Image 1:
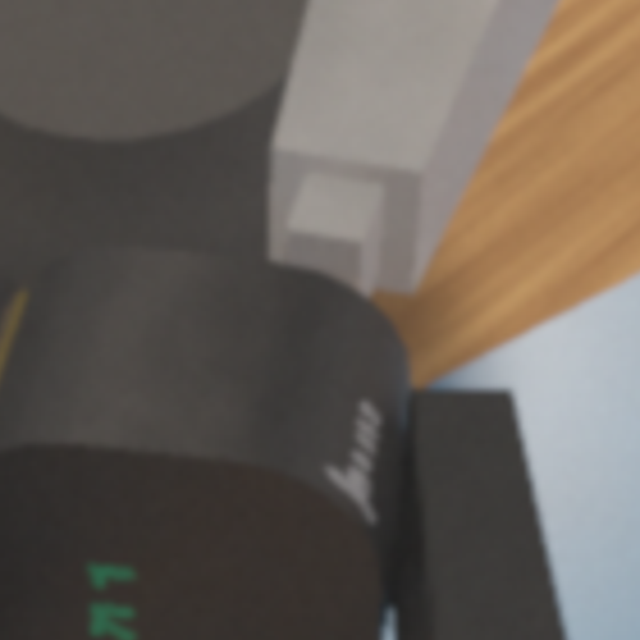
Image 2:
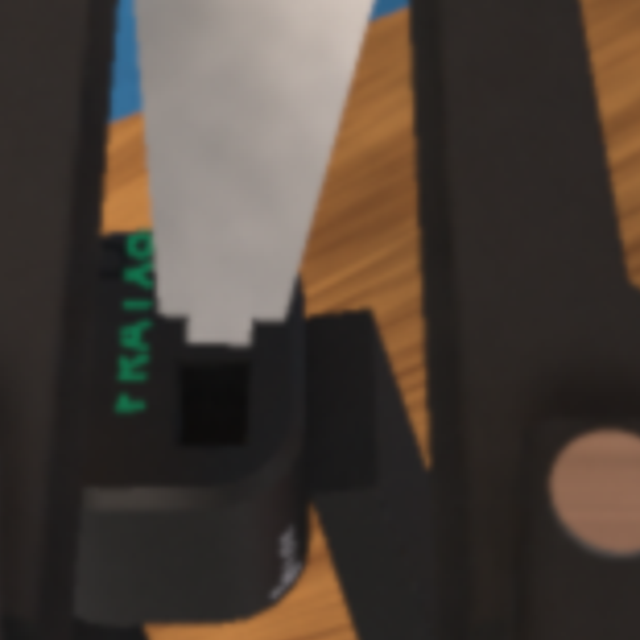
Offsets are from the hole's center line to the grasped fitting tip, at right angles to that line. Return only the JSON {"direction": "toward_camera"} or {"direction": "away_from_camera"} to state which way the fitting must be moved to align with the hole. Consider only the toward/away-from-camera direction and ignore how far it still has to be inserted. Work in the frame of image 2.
{"direction": "toward_camera"}
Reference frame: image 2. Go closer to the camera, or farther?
Closer.
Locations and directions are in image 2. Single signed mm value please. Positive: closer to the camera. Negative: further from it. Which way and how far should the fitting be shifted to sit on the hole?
0.8
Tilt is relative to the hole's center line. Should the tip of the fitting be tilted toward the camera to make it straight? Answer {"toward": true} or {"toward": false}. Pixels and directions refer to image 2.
{"toward": true}
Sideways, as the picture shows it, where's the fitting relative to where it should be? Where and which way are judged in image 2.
Too far right
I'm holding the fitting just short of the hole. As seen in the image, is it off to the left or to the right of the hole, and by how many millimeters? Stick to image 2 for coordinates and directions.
To the right, 1.1 mm
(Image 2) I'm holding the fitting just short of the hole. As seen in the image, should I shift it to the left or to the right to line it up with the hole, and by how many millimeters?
To the left, 1.1 mm
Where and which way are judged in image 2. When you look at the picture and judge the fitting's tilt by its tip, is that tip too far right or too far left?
The tip is too far left.
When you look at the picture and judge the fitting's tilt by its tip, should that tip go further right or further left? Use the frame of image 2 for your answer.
The tip should go further right.
